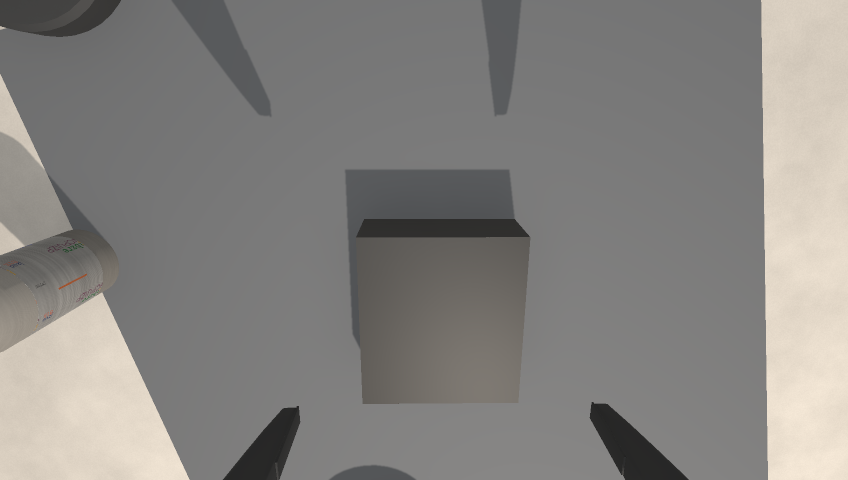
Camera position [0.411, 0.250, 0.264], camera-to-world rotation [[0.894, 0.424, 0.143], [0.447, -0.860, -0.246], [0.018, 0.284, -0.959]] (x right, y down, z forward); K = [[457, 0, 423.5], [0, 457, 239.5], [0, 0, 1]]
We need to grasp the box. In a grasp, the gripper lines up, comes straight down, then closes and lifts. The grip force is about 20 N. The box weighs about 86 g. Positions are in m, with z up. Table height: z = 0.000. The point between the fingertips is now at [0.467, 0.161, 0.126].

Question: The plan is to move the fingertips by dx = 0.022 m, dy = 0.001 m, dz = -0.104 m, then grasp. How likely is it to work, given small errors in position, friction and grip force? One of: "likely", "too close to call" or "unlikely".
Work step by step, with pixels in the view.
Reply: Open fingertips: [380, 309] and [558, 307]
Their height above the table: 0.022 m
Way in: a finger hits the box at [378, 327].
Answer: unlikely

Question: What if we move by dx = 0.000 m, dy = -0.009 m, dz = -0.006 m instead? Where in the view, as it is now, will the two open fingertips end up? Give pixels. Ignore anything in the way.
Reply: [294, 421] and [572, 417]
